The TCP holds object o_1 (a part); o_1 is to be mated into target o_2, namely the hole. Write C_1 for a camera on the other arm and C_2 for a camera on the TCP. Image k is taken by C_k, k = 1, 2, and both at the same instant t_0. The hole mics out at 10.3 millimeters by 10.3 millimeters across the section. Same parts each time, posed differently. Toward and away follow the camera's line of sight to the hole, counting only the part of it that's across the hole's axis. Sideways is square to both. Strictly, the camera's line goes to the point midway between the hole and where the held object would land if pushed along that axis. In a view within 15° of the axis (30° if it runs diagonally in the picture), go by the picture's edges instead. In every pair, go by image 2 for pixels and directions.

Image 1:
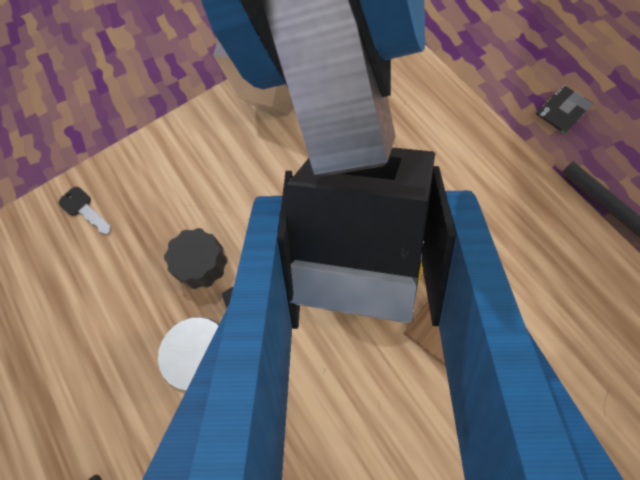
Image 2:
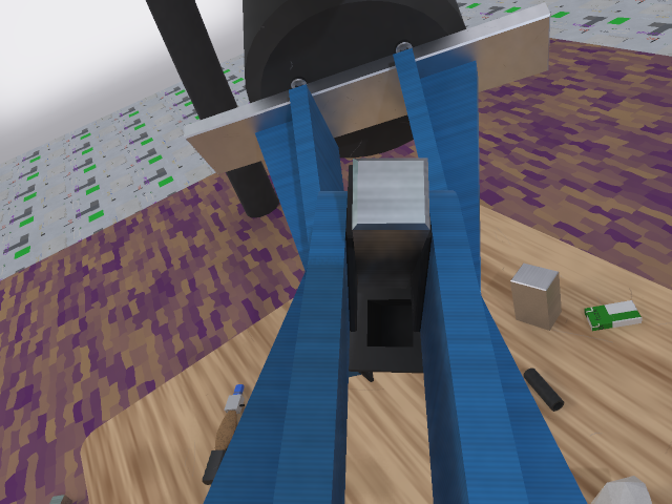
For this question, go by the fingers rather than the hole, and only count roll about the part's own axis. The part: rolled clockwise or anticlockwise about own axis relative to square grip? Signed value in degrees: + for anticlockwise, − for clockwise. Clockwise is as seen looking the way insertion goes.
0

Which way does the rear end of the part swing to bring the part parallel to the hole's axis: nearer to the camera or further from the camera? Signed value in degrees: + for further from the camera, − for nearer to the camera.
14

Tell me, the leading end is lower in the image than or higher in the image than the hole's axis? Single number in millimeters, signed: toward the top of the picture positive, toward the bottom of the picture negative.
10.4
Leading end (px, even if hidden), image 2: [382, 265]

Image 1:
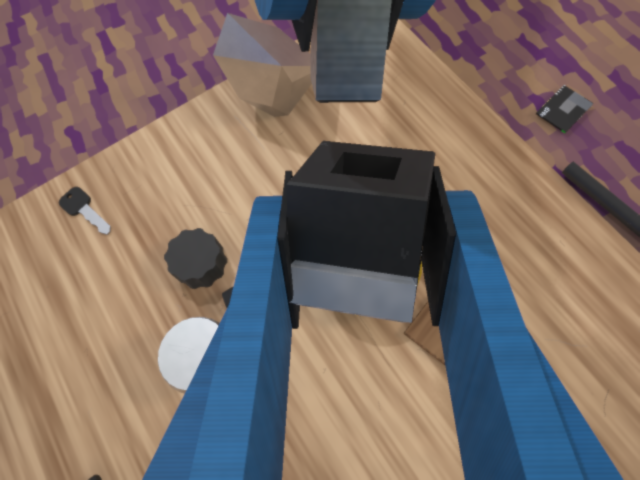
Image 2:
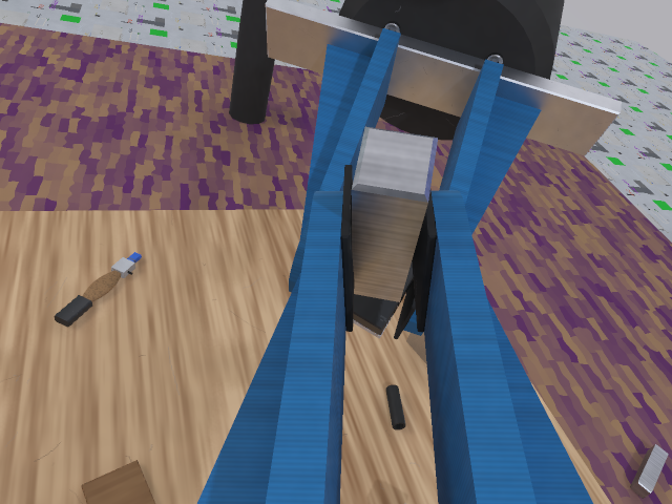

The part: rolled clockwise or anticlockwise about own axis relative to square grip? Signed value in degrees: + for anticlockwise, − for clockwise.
-10

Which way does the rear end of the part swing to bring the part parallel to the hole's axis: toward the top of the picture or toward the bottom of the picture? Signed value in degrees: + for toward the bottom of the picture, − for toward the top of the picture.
8

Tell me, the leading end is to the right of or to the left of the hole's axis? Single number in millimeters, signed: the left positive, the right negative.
-3.0
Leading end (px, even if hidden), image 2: [379, 276]

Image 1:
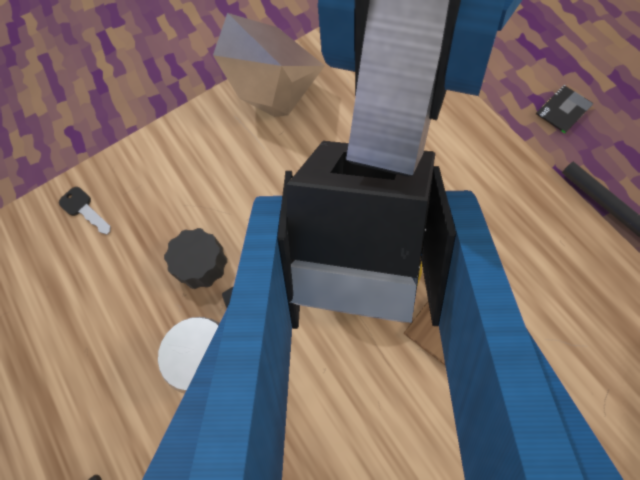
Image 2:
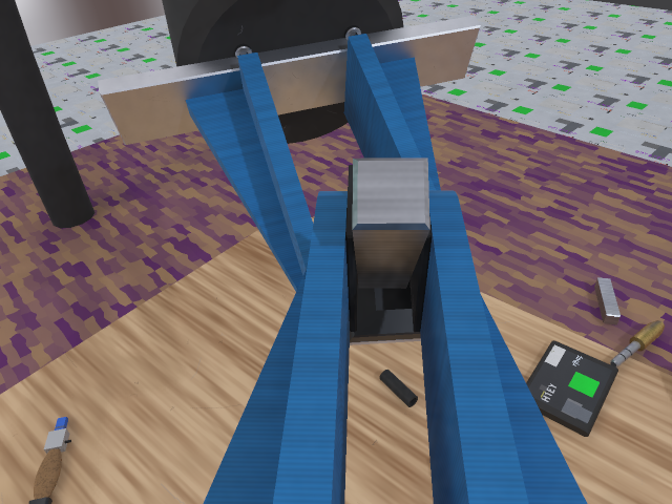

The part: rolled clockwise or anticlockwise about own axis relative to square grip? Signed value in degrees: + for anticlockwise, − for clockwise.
0

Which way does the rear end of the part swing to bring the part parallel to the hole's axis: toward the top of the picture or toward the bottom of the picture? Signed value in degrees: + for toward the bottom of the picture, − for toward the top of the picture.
-1

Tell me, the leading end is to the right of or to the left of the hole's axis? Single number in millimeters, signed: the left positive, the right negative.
3.6
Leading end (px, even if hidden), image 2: [382, 265]

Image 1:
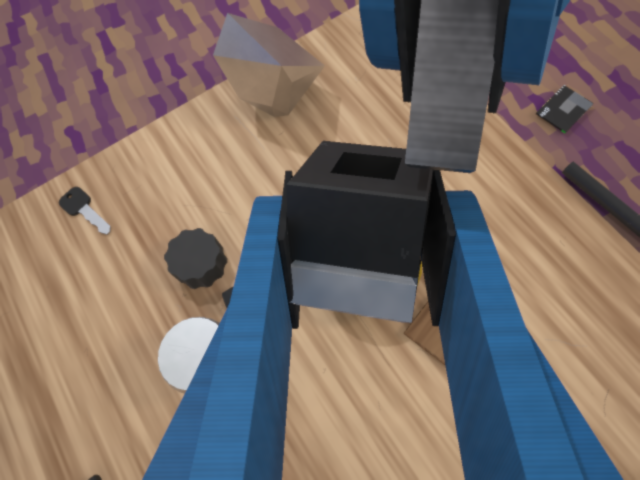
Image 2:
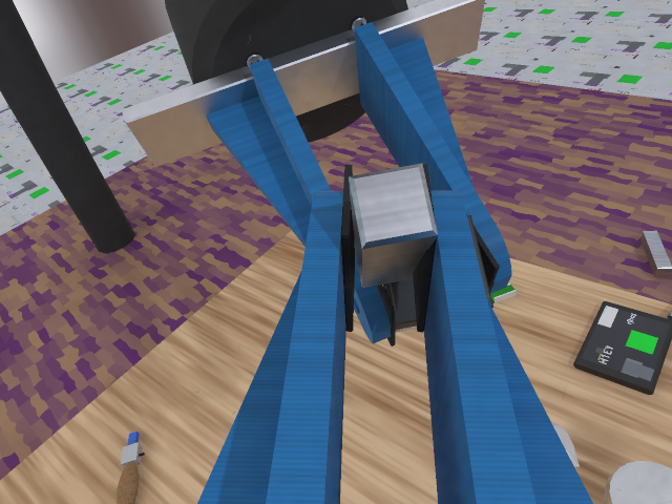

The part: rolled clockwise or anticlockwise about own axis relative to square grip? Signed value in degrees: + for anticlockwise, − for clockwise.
11

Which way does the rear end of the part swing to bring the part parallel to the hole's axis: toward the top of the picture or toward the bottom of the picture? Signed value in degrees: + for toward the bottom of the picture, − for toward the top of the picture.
-3

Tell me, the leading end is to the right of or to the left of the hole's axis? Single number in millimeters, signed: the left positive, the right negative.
12.0
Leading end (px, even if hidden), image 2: [380, 261]
